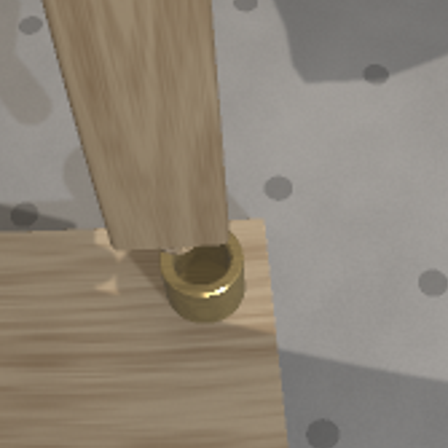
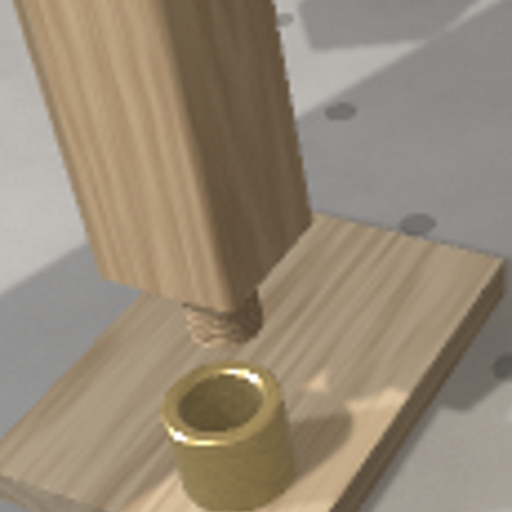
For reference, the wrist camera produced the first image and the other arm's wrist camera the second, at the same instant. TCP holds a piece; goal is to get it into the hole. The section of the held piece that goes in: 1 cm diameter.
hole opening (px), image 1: (201, 257)
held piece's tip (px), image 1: (175, 232)
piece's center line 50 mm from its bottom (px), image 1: (145, 62)
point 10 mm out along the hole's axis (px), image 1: (197, 233)
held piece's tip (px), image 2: (227, 326)
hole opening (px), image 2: (220, 399)
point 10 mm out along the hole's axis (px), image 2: (206, 344)
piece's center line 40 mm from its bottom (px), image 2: (159, 50)
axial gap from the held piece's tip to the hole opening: 10 mm
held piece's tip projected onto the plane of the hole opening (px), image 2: (240, 381)
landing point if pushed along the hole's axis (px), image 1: (179, 256)
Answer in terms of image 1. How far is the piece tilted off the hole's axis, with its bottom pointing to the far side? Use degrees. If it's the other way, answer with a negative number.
0
